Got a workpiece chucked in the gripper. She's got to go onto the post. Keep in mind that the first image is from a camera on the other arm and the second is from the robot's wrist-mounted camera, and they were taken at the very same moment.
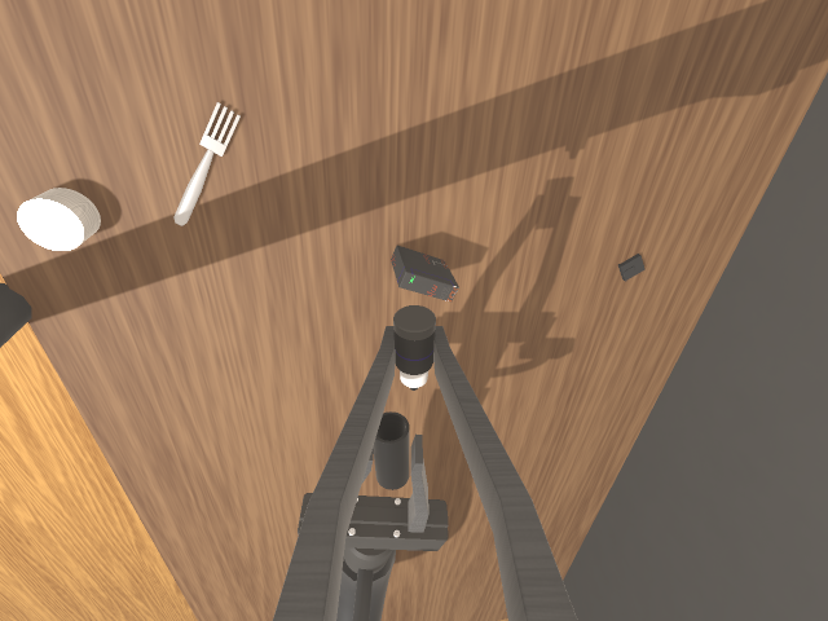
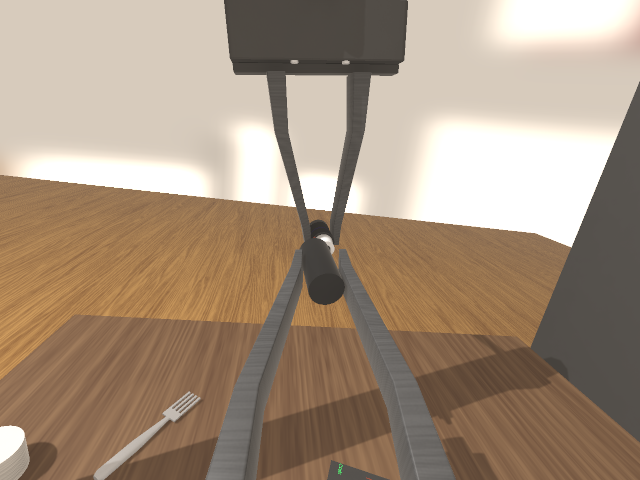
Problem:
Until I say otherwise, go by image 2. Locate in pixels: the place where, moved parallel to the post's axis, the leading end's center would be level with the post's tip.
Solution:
(310,240)

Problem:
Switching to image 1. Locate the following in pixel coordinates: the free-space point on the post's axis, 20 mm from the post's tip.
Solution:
(413,411)

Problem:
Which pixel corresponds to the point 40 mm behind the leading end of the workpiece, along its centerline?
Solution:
(392,468)

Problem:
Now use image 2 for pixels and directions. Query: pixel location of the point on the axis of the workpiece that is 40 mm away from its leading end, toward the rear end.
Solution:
(324,283)

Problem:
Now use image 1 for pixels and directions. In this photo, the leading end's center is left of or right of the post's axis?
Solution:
left

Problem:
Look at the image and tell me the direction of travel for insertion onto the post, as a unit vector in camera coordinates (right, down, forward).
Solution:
[0.01, -0.78, -0.63]

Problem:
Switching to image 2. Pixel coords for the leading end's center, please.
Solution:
(313,251)

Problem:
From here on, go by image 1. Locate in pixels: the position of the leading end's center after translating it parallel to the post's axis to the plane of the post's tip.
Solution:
(389,405)

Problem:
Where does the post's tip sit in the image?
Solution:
(413,387)

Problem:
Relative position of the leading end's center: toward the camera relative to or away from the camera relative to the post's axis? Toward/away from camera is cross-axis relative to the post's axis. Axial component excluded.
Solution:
toward

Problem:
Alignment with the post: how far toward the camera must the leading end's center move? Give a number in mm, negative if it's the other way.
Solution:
-11.6

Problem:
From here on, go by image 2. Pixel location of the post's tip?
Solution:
(327,253)

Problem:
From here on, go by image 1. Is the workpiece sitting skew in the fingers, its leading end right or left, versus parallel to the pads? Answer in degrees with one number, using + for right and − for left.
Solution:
-8.4

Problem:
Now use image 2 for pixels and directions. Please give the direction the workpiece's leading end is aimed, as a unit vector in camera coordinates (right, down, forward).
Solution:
[-0.17, -0.41, 0.90]

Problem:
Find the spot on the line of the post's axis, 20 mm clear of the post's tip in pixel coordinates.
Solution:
(332,267)

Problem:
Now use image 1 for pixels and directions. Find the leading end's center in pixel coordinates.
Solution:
(390,427)

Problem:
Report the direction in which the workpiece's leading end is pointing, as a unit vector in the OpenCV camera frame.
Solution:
[0.00, -0.78, -0.62]

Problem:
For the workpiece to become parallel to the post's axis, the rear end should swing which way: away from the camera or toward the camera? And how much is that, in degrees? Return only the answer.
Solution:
away, 0.1°
